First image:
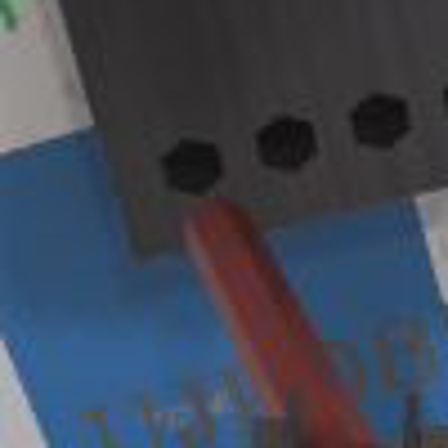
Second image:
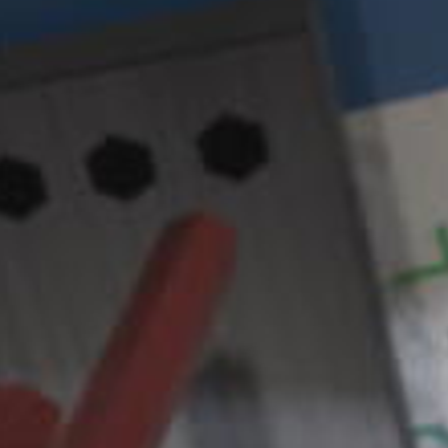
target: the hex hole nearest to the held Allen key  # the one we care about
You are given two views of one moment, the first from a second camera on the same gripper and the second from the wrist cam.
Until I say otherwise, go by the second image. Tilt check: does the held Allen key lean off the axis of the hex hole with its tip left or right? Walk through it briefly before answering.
Tip at (202, 242)
30 mm back along its center line: (131, 400)
If it were straight, that would be at (177, 394)
The difference has a component of 45.2 px left
At about 10.7 px/mm, that's 45.2 / 10.7 = 4.2 mm
Its rear end leans asin(4.2 / 30) = 8° that way, so its tip points right
Answer: Right
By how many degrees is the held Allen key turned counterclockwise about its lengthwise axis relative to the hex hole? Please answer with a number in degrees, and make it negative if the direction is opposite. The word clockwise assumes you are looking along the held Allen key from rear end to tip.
-14
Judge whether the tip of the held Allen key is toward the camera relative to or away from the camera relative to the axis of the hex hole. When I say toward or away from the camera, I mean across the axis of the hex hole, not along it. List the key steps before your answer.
The second image: tip at (202, 242), hex hole at (232, 148)
The first image: tip at (215, 224), hex hole at (193, 167)
Let g be the gap along the axis, d the offset away from the second image's camera, and s the offset to the right in the second image
s ≈ -1.7 mm
In the second image it looks 10.3 mm out along the axis: 0.44 g + 0.9 d + 0.01 s = 10.3
In the first image it looks 7.5 mm out along the axis: 0.41 g - 0.89 d - 0.2 s = 7.5
Solving: g = 20.5 mm, d = 1.4 mm
Answer: Away
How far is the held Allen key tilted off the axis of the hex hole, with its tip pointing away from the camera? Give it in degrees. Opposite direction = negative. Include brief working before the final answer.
Tip at (202, 242)
30 mm back along its center line: (131, 400)
If it were straight, that would be at (177, 394)
The difference has a component of 14.7 px away from the camera
At about 8.96 px/mm, that's 14.7 / 8.96 = 1.6 mm
Its rear end leans asin(1.6 / 30) = 3° that way, so its tip points toward the camera
Answer: -3
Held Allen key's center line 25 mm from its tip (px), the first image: (260, 311)
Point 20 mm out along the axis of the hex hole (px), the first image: (200, 231)
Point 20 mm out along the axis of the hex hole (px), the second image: (220, 230)
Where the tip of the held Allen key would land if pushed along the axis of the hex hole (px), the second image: (216, 157)
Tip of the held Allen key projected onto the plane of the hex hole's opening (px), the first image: (206, 158)
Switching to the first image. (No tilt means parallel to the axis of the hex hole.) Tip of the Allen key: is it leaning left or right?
Left.
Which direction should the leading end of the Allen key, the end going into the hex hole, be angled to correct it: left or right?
right
